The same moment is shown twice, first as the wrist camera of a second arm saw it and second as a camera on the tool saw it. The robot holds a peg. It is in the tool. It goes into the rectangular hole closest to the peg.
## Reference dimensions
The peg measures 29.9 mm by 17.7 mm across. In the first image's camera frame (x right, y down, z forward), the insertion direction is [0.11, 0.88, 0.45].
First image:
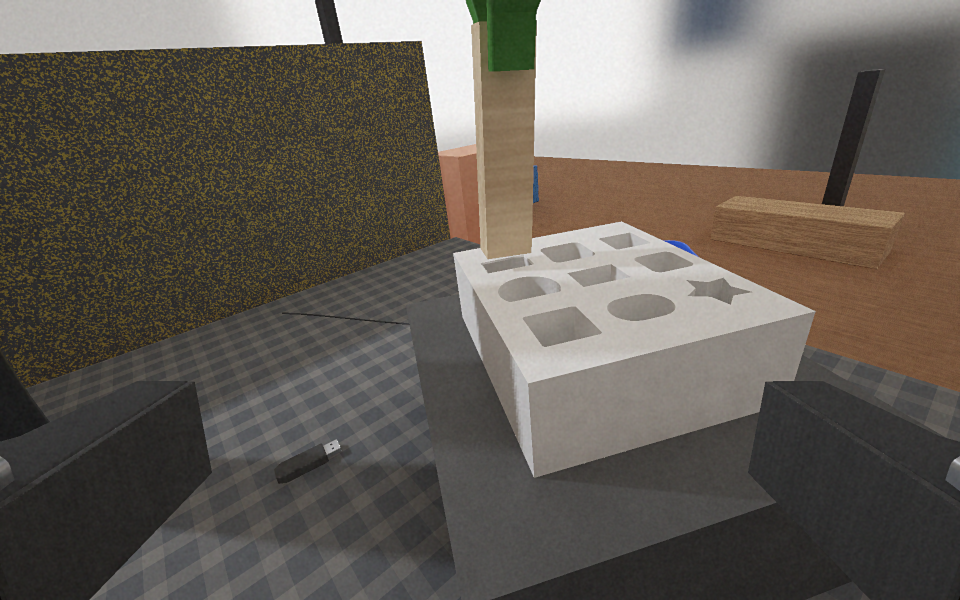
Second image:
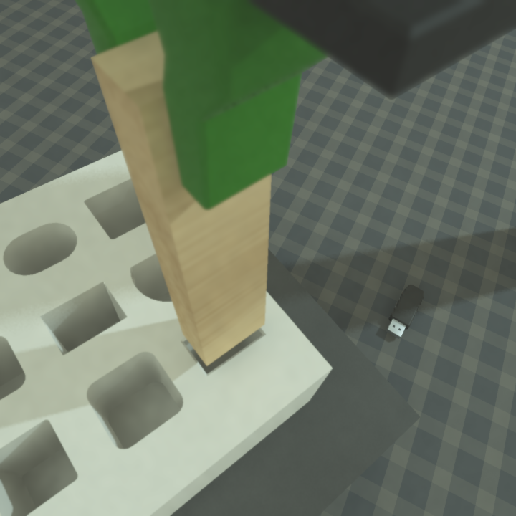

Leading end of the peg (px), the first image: (505,251)
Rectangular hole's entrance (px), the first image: (506,263)
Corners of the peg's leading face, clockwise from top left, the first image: (480,249), (522,243), (531,253), (487,259)
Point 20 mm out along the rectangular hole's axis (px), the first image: (504,235)
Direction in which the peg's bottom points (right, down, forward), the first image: [0.04, 0.86, 0.50]
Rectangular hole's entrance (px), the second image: (223,337)
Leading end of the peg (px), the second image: (224,329)
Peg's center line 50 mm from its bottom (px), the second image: (215,266)
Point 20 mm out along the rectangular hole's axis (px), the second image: (224,318)
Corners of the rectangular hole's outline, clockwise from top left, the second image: (183,340), (238,304), (262,333), (206,373)
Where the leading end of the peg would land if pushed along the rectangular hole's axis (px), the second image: (223,337)
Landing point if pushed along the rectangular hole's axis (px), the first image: (506,263)
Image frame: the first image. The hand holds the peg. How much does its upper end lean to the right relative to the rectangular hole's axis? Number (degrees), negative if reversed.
4
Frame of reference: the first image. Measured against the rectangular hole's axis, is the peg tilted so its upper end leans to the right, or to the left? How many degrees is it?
Right, 4°
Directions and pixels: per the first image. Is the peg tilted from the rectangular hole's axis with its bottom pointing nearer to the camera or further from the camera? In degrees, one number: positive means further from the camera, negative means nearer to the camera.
3
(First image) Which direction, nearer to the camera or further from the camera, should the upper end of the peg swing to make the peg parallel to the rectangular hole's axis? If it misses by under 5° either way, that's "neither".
neither
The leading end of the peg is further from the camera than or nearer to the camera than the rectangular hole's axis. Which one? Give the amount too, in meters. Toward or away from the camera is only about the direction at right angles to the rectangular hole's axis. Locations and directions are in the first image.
0.0000 m
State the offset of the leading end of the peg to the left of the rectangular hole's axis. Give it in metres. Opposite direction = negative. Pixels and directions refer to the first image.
0.0001
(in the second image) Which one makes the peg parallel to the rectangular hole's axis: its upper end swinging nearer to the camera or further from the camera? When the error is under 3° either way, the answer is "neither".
neither
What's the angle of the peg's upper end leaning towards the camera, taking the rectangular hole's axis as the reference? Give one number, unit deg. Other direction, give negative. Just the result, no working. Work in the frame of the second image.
-1
